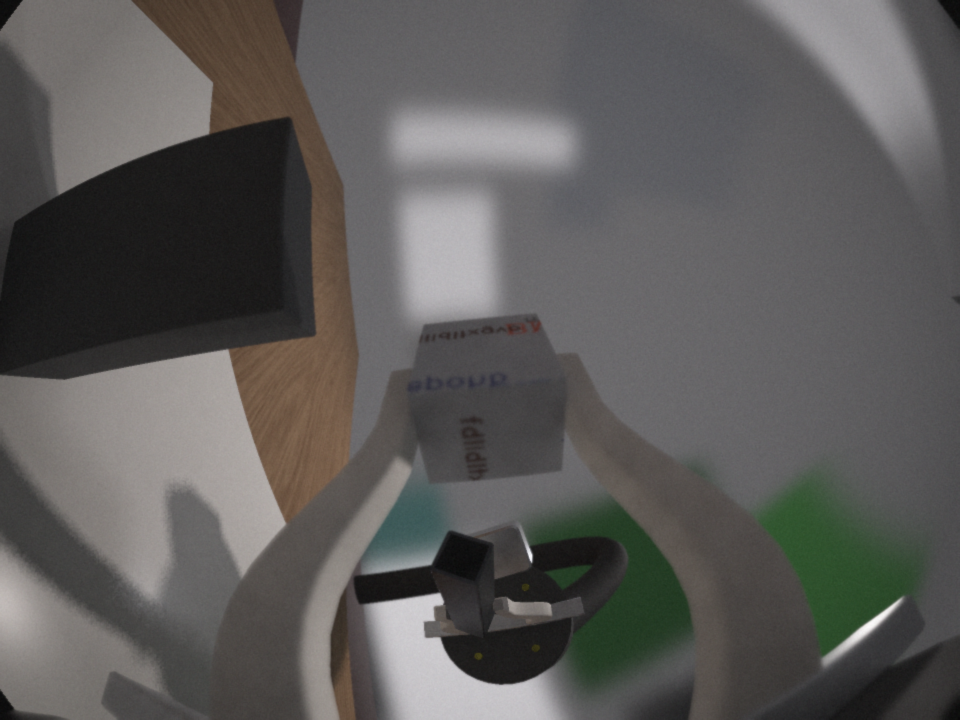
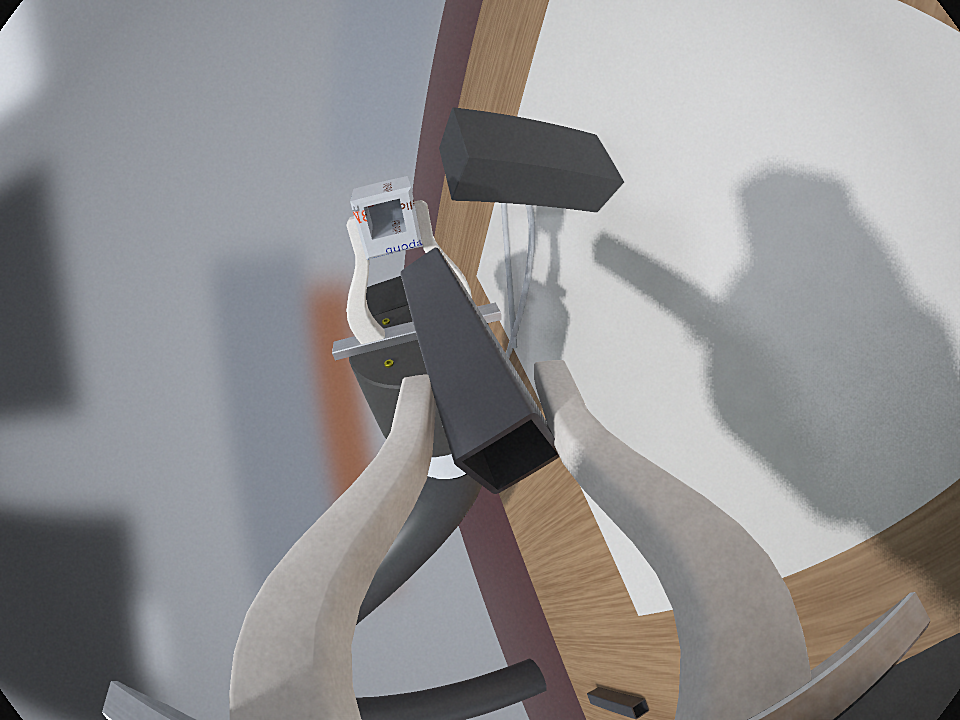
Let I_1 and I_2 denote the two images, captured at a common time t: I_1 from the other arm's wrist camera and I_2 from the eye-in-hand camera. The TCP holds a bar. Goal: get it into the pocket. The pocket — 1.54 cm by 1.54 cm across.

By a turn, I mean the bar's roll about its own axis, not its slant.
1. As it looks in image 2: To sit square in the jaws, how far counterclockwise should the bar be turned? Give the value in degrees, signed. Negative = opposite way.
-24

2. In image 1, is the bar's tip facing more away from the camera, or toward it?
Toward

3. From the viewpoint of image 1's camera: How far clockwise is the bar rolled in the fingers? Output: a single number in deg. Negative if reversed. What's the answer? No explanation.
24

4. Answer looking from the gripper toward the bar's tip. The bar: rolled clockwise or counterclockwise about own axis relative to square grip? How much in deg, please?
Counterclockwise, 24°
